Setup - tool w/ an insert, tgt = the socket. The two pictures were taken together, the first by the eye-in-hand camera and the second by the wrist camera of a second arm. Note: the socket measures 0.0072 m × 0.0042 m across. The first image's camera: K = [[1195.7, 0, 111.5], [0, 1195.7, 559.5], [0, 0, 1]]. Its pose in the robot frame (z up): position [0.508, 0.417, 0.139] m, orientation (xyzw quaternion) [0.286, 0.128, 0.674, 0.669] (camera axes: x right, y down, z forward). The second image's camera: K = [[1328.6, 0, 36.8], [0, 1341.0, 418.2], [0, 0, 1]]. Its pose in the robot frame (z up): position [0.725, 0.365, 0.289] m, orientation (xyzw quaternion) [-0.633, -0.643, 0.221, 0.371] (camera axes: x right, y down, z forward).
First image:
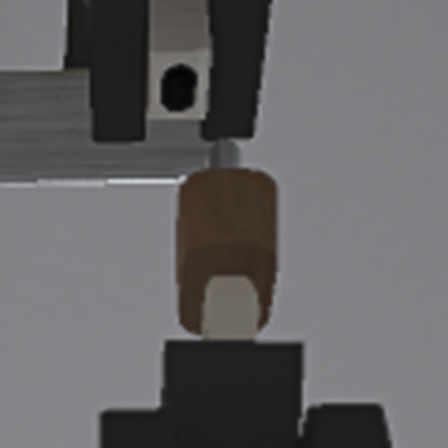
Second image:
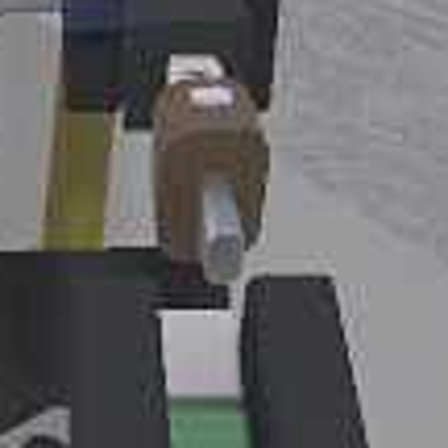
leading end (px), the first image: x=223, y=161
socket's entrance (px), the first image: x=178, y=88
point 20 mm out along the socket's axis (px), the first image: x=187, y=219
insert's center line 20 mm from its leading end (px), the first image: x=227, y=301
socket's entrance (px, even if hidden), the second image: x=186, y=347
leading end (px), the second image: x=224, y=260
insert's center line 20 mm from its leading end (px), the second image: x=198, y=134
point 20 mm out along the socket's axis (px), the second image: x=172, y=202
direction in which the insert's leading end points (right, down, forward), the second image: [0.04, 0.73, -0.68]
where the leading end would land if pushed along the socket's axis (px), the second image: x=236, y=350
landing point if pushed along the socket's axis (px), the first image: x=217, y=85
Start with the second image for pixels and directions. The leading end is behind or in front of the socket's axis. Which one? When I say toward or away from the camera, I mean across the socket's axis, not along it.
behind
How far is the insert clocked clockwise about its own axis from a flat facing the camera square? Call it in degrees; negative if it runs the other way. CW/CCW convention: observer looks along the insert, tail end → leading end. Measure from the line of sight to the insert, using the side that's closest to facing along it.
-14.3
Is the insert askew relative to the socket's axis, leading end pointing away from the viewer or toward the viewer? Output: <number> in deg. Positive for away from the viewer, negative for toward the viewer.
-0.5
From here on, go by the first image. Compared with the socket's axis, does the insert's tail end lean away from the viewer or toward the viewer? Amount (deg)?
1.3° toward
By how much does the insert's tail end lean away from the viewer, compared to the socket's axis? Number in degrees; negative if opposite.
-1.3
